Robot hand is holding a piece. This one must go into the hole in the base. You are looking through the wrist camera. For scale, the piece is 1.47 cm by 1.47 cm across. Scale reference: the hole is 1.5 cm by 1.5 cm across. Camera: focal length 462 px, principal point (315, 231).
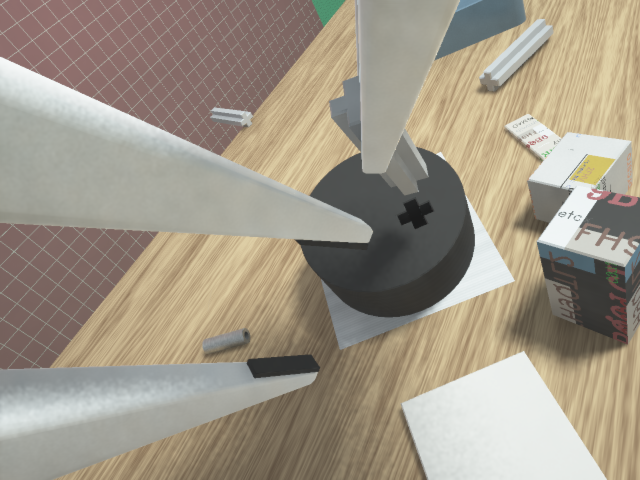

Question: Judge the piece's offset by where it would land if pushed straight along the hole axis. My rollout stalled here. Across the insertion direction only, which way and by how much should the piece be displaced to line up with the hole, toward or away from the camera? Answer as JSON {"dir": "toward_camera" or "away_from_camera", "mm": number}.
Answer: {"dir": "away_from_camera", "mm": 3.3}

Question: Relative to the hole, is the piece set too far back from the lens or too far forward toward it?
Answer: Too far forward toward the lens, 3.3 mm.

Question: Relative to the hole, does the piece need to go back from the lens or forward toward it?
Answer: Back from the lens, 3.3 mm.

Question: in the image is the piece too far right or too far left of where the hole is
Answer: too far right

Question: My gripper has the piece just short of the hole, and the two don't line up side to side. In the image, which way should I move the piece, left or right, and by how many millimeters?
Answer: Left, 3.5 mm

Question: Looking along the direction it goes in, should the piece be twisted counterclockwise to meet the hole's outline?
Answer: Yes.

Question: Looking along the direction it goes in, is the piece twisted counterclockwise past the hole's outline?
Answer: No.

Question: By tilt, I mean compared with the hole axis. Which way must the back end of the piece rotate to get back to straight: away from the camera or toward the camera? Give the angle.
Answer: Away from the camera, 14°

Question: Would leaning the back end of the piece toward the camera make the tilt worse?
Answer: Yes

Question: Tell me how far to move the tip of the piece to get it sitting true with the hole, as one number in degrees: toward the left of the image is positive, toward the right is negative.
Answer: 6°

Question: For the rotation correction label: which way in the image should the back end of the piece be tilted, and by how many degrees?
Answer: Right, 6°
